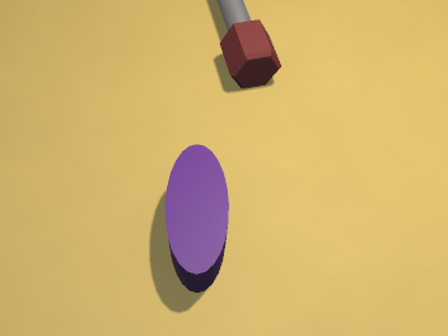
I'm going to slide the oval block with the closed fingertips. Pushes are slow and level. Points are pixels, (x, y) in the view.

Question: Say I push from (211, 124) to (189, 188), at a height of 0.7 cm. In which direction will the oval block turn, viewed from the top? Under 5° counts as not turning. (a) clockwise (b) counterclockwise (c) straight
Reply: b
